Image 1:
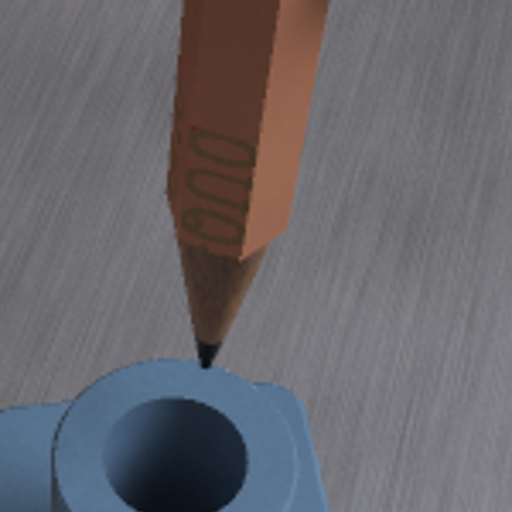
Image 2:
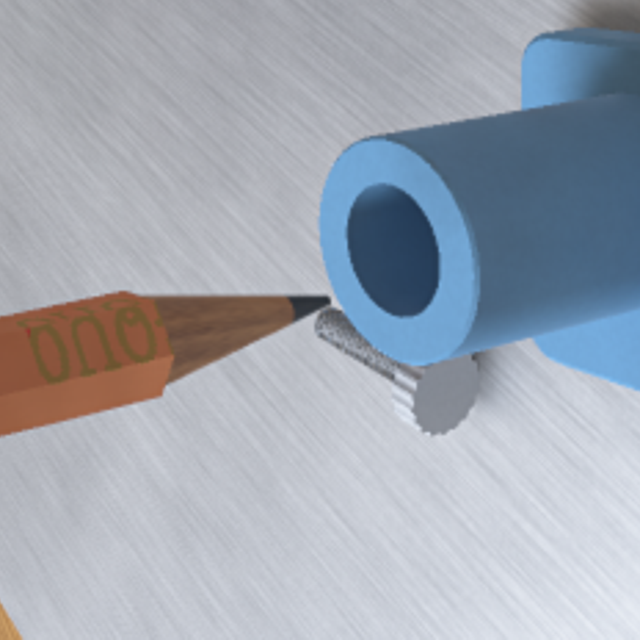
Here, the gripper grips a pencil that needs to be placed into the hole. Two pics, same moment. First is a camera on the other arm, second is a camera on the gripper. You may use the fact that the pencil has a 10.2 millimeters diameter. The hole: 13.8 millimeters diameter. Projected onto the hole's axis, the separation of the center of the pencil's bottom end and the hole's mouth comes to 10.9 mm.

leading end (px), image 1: [205, 364]
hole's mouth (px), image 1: [175, 458]
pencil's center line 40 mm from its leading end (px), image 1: [248, 46]
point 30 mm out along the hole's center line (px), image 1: [199, 263]
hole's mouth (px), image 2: [391, 250]
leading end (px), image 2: [327, 300]
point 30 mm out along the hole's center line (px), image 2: [147, 303]
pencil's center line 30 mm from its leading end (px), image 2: [65, 360]
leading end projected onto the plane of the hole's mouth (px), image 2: [412, 280]
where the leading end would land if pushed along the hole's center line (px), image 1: [196, 429]
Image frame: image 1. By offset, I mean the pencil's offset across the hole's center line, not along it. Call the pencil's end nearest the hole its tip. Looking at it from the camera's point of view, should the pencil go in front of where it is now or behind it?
front
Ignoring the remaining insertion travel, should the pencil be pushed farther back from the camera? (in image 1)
No.
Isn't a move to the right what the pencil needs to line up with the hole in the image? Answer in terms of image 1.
No
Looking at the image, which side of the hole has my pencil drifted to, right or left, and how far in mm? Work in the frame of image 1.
Right, 1.6 mm
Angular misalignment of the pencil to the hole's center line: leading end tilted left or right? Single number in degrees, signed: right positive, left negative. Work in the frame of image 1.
0.0
